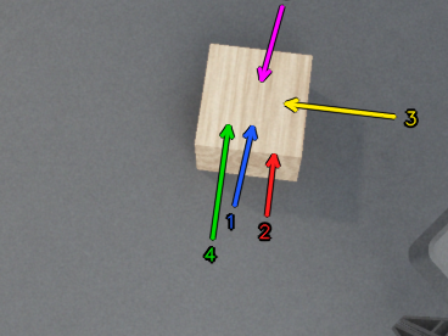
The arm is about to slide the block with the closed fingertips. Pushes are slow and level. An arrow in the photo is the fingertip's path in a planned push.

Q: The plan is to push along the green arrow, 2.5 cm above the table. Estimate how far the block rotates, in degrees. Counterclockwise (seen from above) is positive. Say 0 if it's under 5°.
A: -16
